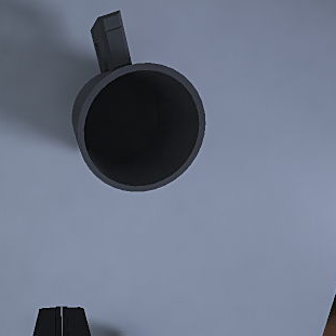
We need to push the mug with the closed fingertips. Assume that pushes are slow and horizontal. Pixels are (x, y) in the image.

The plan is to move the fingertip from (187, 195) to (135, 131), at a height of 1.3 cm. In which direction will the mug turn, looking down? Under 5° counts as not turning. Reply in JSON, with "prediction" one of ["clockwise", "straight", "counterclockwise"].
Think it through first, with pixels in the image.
In the image, it goes mostly up.
The center of mass is at (123, 113). Projected to the push's height, it's at (117, 110).
The push's line passes through the center of mass.
Pushing up, through the center of mass, slides it with almost no turn.
Answer: {"prediction": "straight"}
